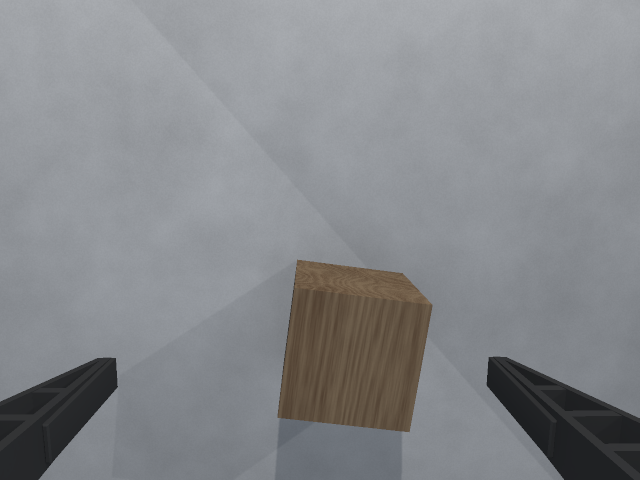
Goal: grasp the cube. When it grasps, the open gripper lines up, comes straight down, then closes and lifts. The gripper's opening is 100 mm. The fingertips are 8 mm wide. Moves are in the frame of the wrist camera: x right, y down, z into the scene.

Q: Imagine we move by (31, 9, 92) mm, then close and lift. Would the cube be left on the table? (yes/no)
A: no
